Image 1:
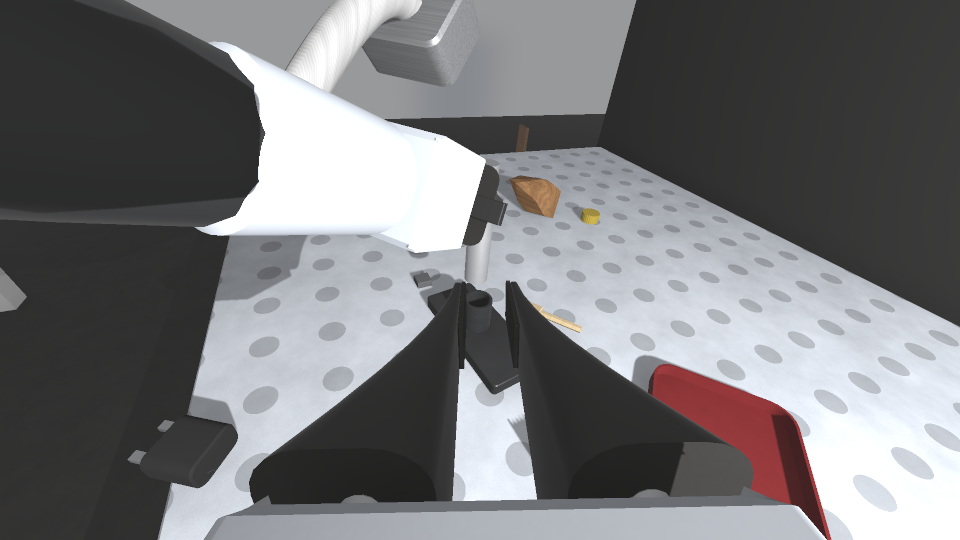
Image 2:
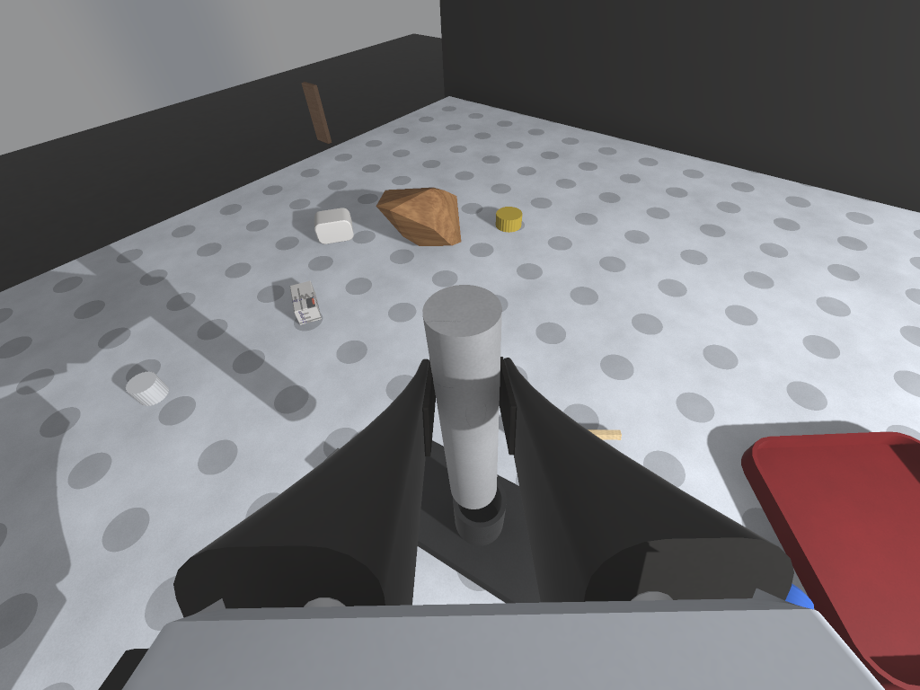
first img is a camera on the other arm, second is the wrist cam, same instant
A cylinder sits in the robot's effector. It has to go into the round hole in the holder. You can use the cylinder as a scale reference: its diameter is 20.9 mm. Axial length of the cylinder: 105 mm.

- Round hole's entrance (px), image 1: (478, 299)
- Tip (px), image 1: (475, 277)
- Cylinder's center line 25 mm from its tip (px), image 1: (477, 254)
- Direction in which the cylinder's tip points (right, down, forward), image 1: [-0.08, 0.83, 0.55]
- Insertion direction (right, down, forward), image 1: [-0.08, 0.80, 0.59]
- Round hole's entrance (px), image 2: (479, 499)
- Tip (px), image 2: (473, 486)
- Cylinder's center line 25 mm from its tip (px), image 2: (471, 459)
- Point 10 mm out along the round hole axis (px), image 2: (479, 491)
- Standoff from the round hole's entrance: 27.2 mm
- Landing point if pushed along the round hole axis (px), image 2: (473, 507)
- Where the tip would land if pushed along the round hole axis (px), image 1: (473, 300)
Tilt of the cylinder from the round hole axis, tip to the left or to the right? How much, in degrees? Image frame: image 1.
0.0°
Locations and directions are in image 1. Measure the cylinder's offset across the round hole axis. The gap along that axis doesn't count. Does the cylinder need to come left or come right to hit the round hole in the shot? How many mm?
Right, 4.4 mm
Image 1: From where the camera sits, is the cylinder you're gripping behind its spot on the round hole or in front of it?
In front
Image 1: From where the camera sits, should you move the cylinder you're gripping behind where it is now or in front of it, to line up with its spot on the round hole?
Behind
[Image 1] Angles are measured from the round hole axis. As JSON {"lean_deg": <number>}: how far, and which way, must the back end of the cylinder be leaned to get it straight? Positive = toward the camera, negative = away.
{"lean_deg": 3.4}
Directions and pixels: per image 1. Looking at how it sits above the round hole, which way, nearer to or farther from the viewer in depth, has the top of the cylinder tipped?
Away from the viewer
